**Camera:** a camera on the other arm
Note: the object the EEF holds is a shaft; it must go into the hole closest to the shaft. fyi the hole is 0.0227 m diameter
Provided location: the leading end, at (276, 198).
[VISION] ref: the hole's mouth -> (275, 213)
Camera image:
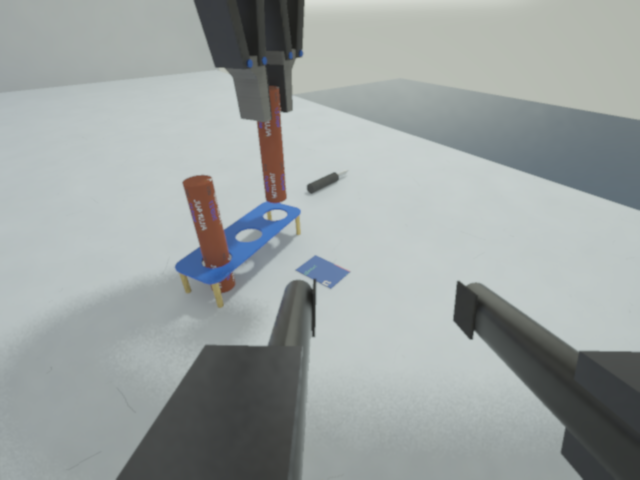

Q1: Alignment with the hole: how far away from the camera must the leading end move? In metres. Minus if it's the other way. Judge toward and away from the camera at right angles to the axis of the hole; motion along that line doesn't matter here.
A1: 0.002
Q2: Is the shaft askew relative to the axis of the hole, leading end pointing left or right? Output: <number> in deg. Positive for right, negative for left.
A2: -1
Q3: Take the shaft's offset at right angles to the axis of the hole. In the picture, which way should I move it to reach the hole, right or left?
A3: left
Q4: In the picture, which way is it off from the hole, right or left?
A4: right
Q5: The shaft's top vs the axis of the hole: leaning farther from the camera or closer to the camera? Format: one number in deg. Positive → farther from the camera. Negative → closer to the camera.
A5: -1
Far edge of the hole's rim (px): (274, 208)
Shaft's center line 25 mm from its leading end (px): (273, 172)
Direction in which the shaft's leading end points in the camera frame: [0.01, 0.82, 0.57]
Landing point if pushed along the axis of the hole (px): (278, 214)
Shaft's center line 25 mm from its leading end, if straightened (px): (273, 172)
